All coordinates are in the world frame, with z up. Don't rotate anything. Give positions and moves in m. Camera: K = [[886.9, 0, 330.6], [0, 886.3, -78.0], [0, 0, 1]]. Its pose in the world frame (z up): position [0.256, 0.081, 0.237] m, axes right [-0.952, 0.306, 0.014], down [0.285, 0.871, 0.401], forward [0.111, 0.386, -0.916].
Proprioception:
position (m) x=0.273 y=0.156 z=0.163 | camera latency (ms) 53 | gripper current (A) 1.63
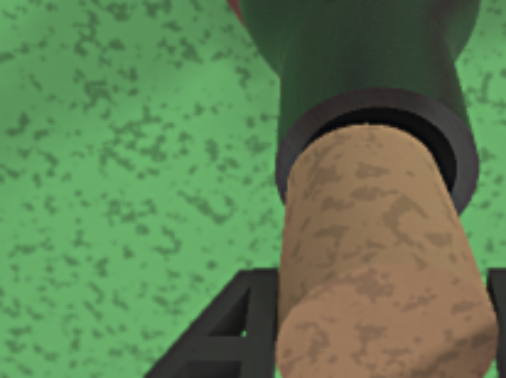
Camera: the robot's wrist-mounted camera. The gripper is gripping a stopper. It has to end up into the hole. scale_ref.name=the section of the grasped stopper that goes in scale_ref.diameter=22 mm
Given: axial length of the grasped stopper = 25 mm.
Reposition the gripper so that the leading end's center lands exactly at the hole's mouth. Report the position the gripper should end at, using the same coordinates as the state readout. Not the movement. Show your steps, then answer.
Now at x=0.273 y=0.156 z=0.163
Move by x=-0.001 y=0.005 z=-0.008
x: 0.273 - 0.001 = 0.272
y: 0.156 + 0.005 = 0.161
z: 0.163 - 0.008 = 0.155
So: x=0.272 y=0.161 z=0.155
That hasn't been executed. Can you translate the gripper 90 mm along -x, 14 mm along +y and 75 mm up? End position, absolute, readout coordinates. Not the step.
x=0.183 y=0.170 z=0.238
